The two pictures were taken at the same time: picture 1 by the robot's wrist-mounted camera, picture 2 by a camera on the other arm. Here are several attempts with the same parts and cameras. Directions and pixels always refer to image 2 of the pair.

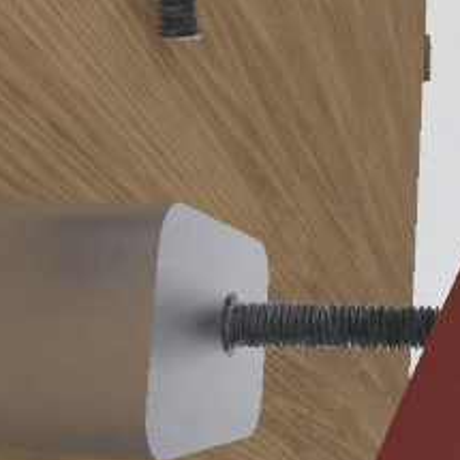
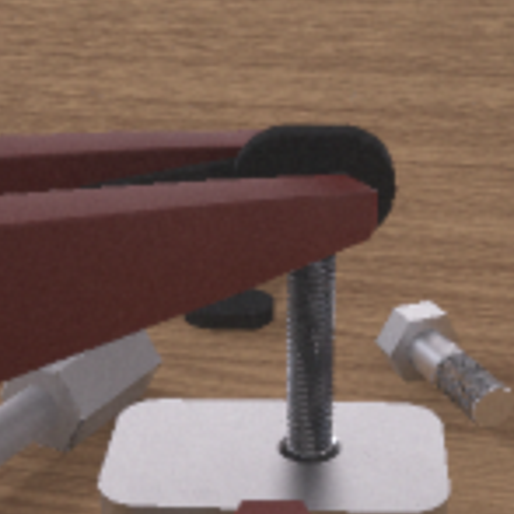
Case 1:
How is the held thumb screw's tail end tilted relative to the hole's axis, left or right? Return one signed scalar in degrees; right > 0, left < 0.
0
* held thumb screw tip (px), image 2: [309, 445]
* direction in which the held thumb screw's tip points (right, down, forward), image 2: [0.04, 0.85, 0.52]

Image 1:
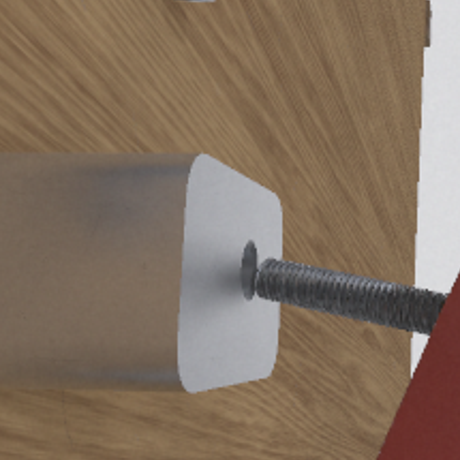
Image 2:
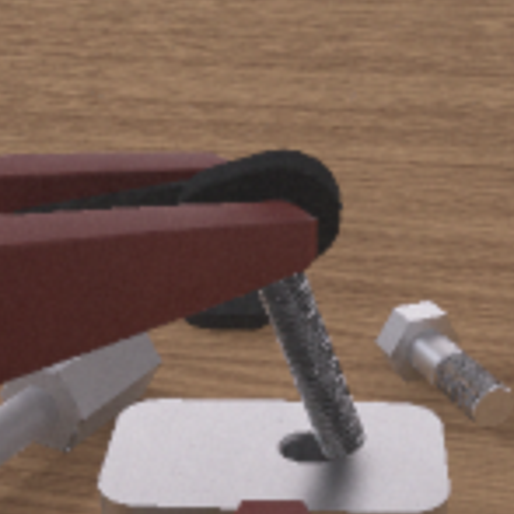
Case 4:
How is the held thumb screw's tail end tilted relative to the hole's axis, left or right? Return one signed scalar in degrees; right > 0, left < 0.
-17
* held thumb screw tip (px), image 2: [343, 443]
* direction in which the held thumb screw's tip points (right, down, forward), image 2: [0.36, 0.71, 0.61]
